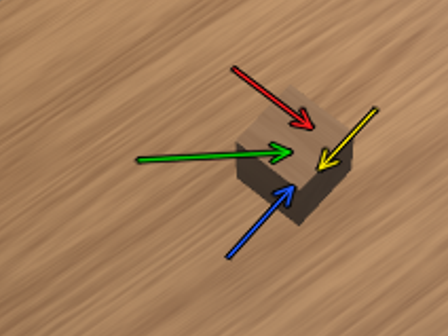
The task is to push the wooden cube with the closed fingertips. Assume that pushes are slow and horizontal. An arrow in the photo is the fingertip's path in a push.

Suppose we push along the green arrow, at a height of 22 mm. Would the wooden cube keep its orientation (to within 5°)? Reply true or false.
true

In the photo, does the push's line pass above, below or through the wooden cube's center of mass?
Through it

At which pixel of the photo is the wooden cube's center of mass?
(294, 155)

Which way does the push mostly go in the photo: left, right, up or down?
right

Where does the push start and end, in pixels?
From (138, 160) to (289, 152)
